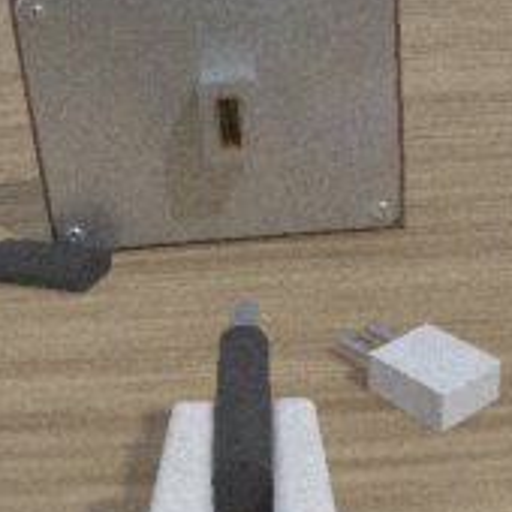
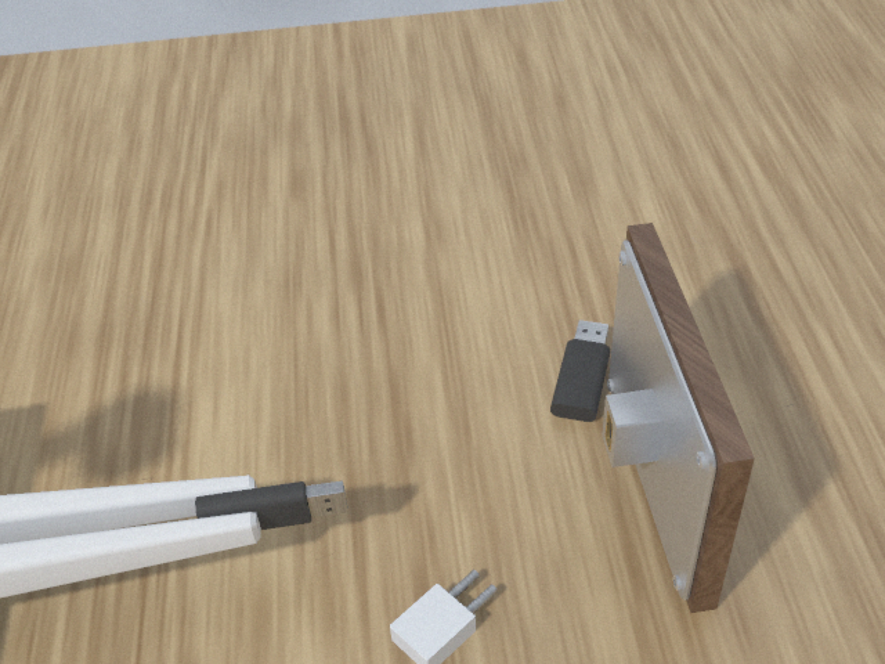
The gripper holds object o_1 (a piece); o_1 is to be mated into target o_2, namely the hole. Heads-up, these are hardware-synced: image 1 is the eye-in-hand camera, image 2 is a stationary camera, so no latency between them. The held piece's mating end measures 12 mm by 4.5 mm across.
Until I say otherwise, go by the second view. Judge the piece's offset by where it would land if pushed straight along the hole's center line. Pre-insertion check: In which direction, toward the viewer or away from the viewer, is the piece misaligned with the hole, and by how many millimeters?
Away from the viewer, 6 mm
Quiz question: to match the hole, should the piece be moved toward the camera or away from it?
Toward it
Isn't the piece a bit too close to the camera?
No
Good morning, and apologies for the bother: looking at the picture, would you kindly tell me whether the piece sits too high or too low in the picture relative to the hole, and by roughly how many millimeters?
Too low, by 8 mm
